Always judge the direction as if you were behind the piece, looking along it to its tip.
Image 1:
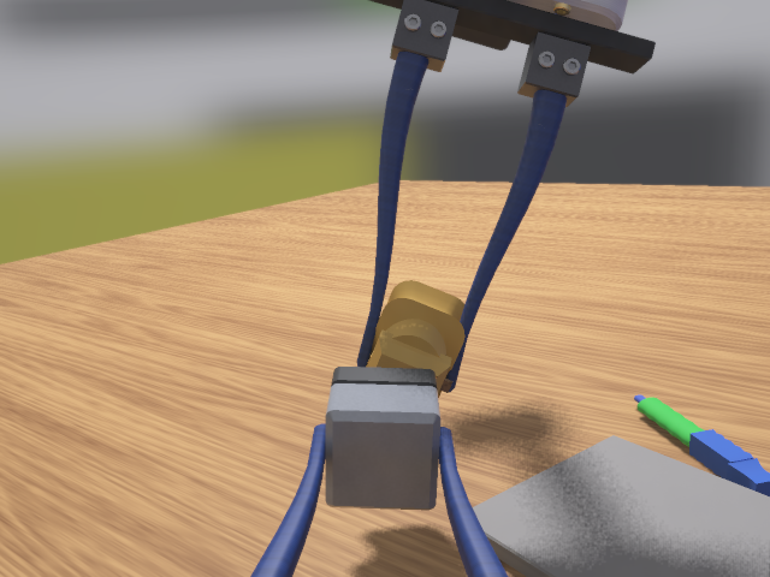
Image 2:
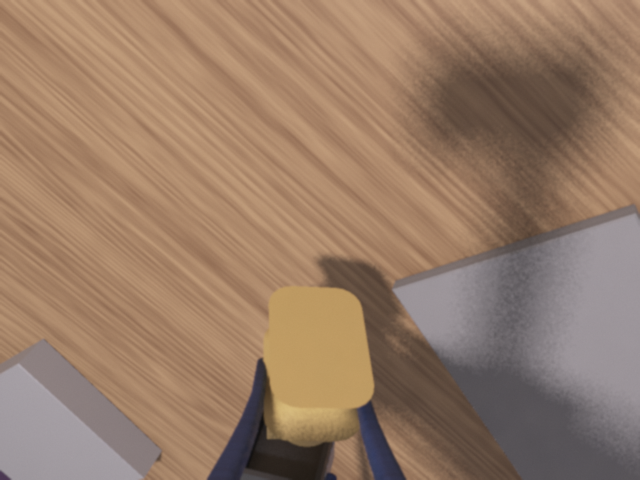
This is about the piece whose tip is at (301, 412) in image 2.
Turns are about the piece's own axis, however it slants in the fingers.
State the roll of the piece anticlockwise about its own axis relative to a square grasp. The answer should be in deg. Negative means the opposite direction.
5
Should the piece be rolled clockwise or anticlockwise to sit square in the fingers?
Clockwise
